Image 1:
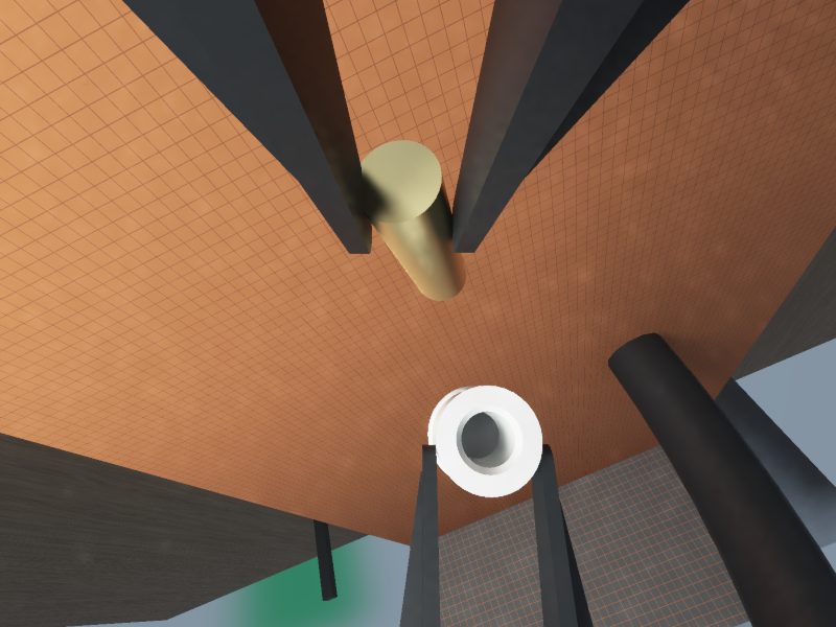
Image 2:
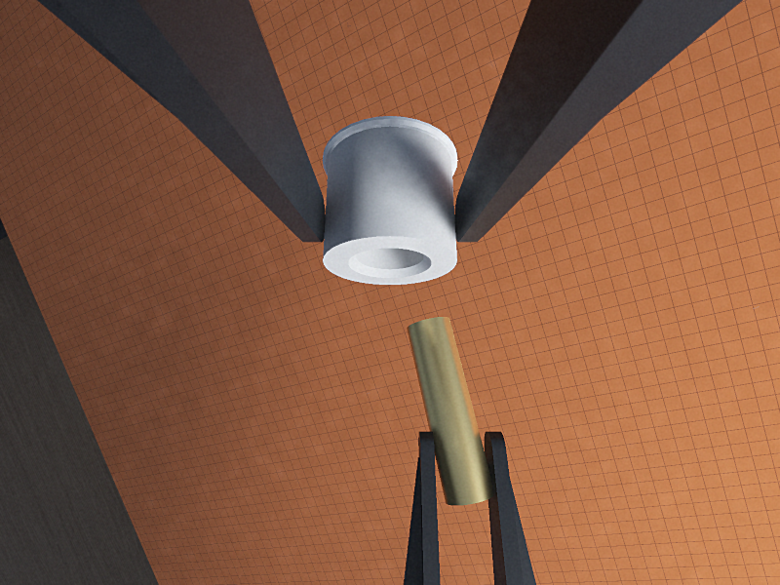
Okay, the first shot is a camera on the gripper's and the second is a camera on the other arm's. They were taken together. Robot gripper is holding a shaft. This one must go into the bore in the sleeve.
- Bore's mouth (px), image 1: [489, 439]
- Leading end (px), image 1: [440, 276]
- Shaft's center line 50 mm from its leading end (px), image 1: [407, 203]
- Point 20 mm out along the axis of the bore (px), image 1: [503, 445]
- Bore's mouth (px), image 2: [389, 264]
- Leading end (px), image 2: [428, 323]
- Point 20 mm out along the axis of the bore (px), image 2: [389, 346]
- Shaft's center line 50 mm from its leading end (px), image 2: [463, 468]
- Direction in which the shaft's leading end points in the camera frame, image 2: [-0.20, -0.93, 0.31]
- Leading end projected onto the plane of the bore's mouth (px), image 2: [427, 312]
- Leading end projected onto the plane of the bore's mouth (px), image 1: [440, 280]

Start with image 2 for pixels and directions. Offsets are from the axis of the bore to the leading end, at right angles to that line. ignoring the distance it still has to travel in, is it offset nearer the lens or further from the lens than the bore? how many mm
further from the lens, 51 mm

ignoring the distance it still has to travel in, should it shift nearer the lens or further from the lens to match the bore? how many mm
nearer the lens, 51 mm

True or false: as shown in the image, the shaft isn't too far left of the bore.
True

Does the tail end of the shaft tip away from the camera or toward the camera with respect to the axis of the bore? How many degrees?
Toward, 1°

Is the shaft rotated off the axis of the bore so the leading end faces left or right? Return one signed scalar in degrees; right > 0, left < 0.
-12

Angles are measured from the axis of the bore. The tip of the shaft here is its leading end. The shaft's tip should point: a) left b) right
b
